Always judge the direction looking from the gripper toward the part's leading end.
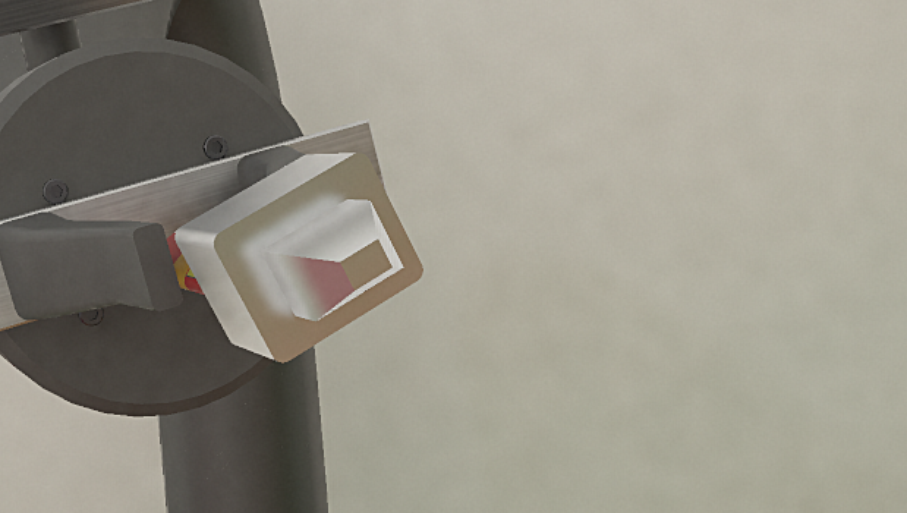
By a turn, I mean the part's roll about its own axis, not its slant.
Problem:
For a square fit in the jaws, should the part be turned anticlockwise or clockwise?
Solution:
anticlockwise
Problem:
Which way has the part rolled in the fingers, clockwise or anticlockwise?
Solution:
clockwise
